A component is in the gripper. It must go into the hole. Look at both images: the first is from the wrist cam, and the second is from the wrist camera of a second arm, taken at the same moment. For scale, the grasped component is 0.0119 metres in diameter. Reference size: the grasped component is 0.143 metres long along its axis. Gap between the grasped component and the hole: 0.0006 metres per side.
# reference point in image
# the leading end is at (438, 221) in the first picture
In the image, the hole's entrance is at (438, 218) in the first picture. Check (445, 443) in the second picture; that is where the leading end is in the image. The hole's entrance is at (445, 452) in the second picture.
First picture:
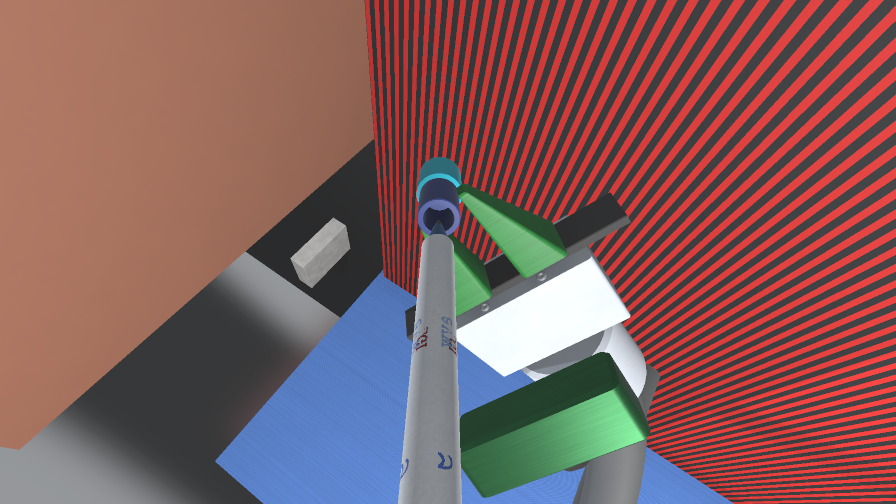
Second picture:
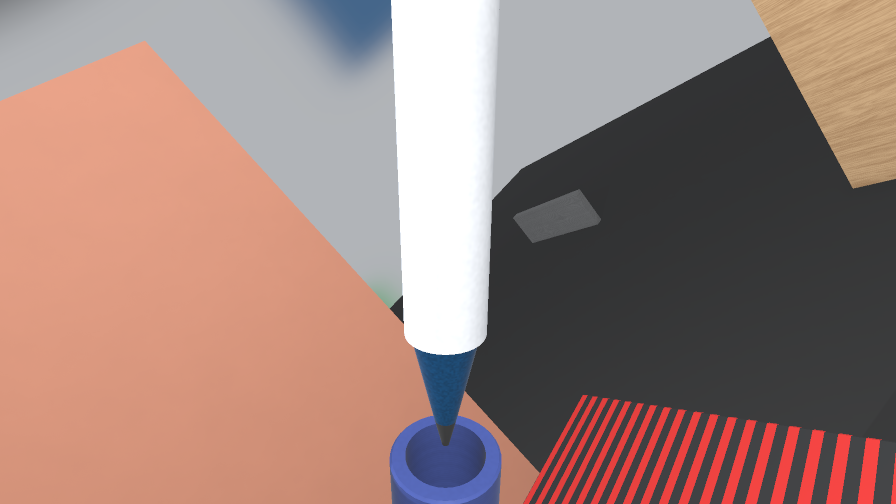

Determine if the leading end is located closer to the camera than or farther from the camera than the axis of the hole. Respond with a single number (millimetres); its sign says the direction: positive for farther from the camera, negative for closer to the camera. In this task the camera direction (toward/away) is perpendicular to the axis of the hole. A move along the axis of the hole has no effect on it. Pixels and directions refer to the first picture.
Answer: 0.0
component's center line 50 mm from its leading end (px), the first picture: (436, 297)
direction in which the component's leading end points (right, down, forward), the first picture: [0.00, -0.53, 0.84]
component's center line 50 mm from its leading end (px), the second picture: (445, 119)
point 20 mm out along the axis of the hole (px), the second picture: (445, 347)
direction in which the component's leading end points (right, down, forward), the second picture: [0.00, 0.94, 0.35]
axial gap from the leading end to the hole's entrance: 1.9 mm
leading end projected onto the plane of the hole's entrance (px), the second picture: (445, 452)
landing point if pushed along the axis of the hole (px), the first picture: (438, 218)
